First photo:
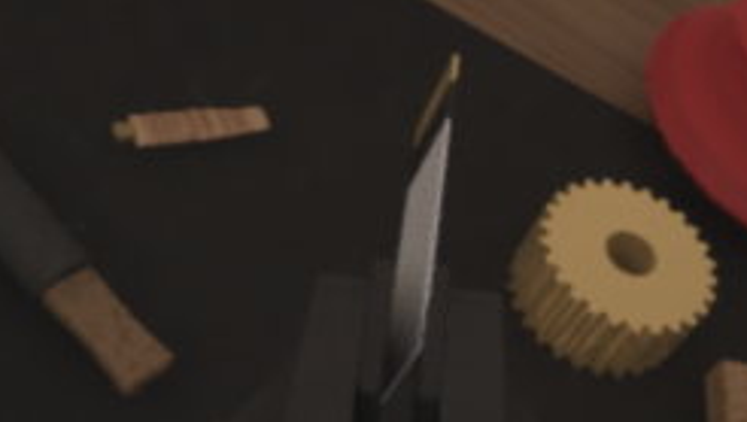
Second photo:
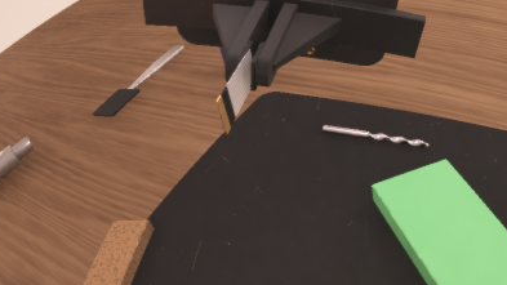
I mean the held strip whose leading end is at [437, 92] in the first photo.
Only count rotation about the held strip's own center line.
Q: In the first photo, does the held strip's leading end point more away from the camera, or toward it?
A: Away
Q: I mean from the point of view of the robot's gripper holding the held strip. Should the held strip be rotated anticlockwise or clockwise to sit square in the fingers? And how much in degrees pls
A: 15 degrees anticlockwise
